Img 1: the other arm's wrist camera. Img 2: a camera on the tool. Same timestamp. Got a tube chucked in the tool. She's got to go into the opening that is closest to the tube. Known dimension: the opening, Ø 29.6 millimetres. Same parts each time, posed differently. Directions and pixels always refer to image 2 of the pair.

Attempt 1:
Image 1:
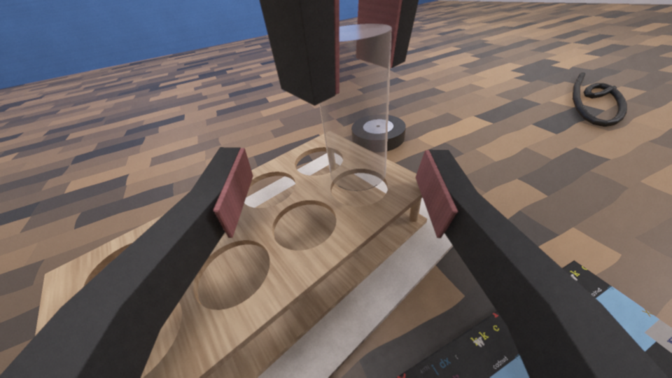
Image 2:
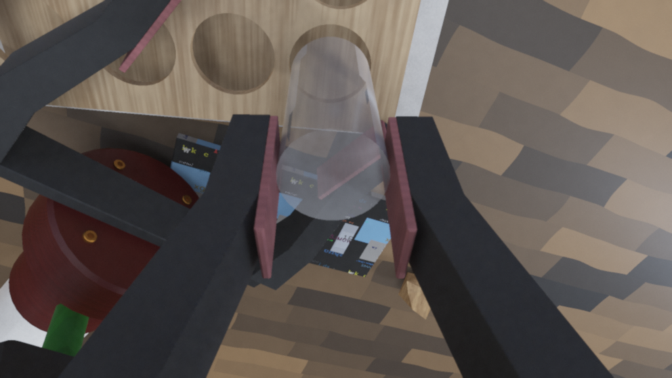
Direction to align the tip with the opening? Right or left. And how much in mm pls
0.0 mm
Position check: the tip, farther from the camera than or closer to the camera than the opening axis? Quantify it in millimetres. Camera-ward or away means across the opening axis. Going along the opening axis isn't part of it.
0.0 mm
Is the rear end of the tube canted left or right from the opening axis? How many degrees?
0°
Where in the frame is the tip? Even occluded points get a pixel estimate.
(330,74)

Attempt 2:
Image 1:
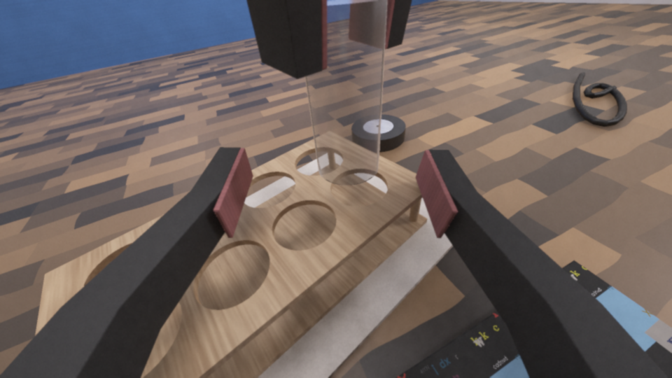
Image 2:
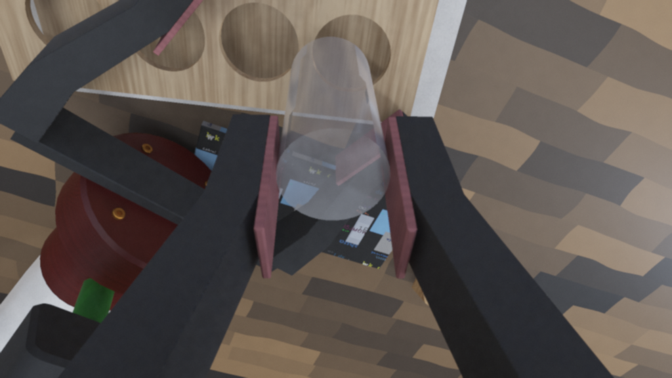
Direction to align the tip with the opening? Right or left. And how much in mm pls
Right, 7.3 mm
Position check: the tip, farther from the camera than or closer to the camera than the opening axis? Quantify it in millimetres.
Farther, 1.0 mm
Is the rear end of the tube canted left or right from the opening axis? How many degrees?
Right, 3°
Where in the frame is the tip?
(330,74)

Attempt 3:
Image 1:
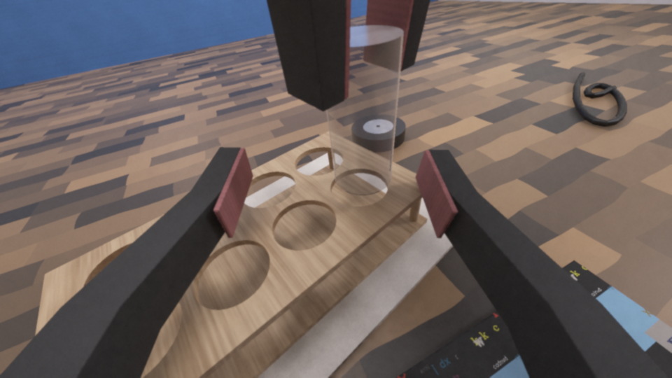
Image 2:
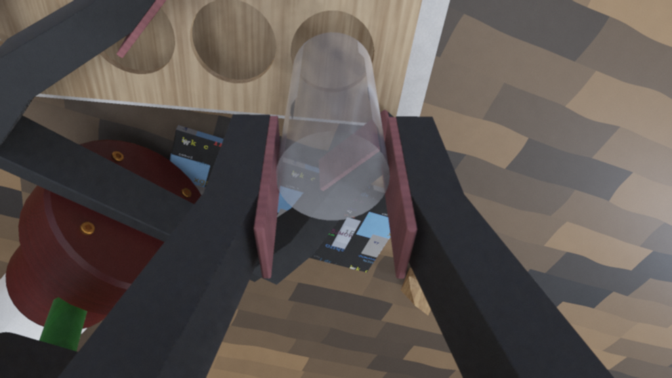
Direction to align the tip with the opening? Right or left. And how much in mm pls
Right, 0.2 mm
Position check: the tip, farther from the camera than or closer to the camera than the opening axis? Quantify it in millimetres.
Farther, 3.0 mm
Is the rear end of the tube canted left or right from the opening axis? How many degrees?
Left, 1°
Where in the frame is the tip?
(332,70)

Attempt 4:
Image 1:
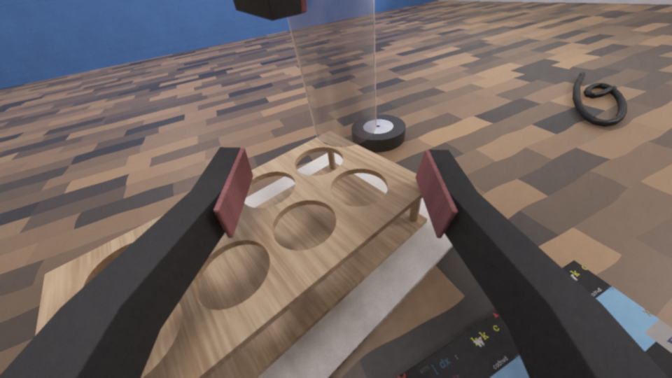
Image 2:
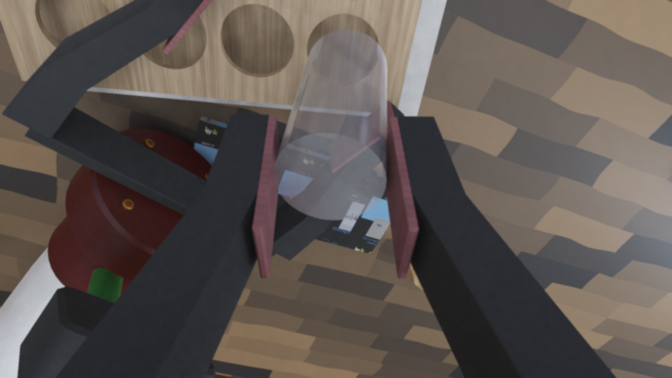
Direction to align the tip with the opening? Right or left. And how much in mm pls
Left, 0.9 mm
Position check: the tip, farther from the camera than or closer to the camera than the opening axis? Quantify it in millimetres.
Closer, 5.8 mm
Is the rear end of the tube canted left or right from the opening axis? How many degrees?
Left, 7°
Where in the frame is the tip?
(347,67)

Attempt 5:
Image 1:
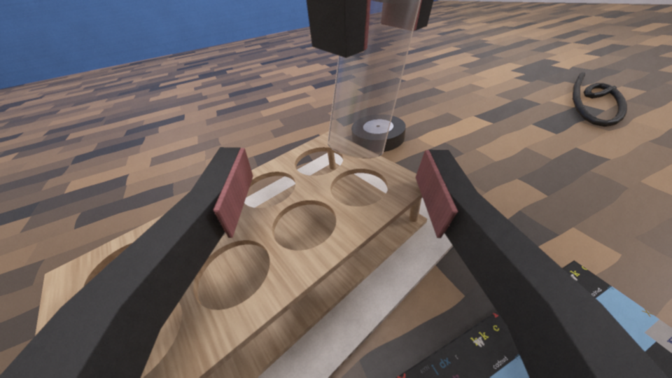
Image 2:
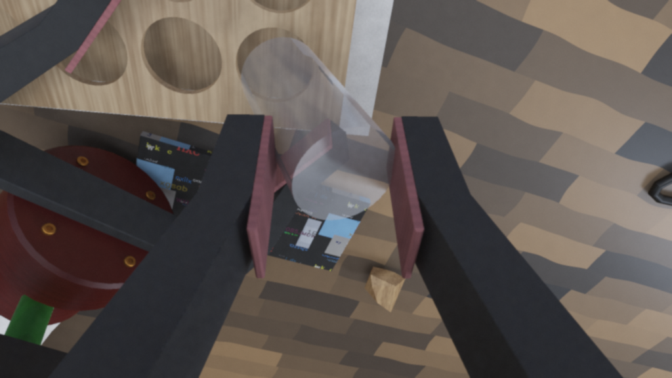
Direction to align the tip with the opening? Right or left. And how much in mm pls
Left, 2.6 mm
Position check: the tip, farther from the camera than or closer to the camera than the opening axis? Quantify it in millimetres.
Closer, 5.3 mm
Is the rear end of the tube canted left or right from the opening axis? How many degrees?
Right, 19°
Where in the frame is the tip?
(280,76)

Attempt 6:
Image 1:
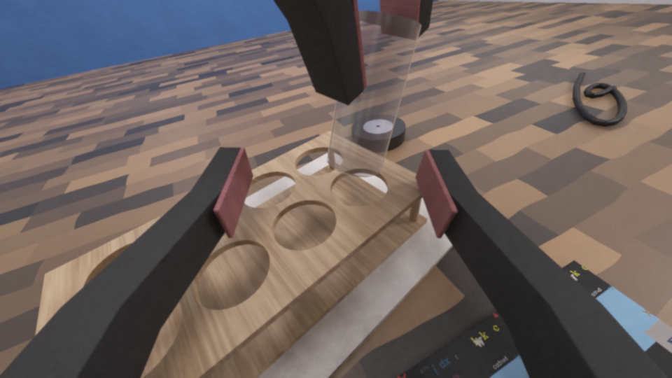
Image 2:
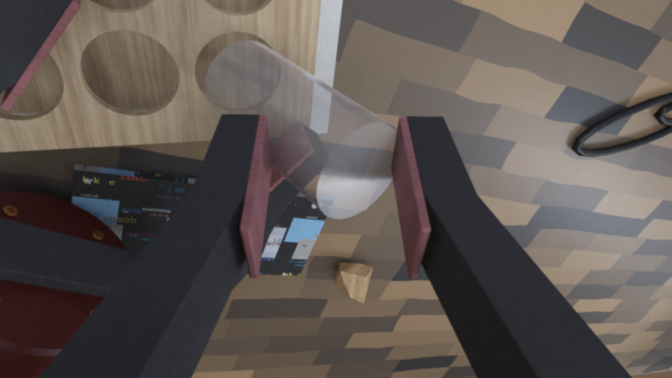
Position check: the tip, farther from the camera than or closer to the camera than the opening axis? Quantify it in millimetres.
Closer, 2.5 mm
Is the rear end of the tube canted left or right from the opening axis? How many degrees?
Right, 21°
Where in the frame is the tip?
(242,81)
